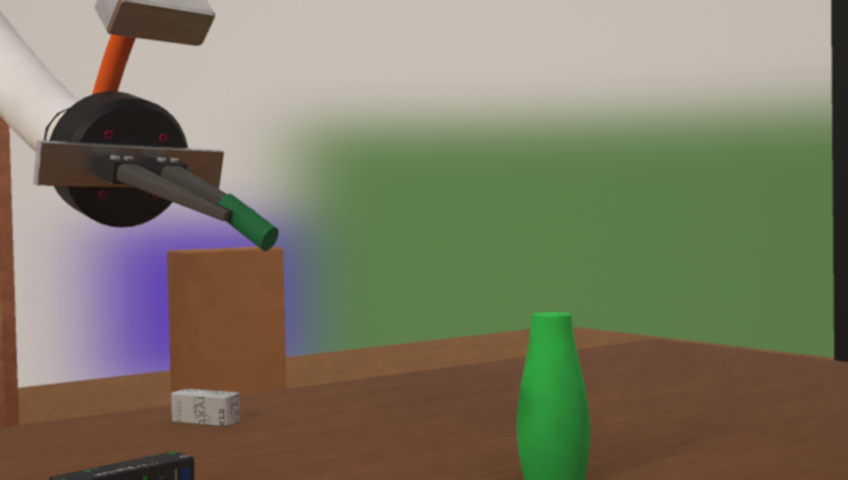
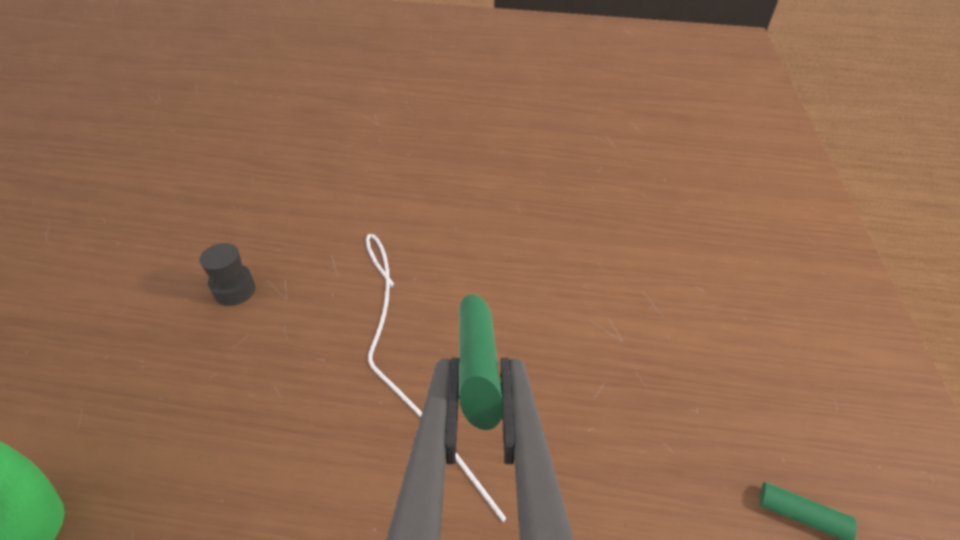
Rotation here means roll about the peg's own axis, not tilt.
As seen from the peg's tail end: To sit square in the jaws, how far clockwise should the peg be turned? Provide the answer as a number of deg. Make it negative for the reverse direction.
15.5
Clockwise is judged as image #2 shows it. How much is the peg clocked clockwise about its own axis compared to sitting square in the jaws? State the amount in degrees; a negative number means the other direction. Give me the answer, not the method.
-15.5
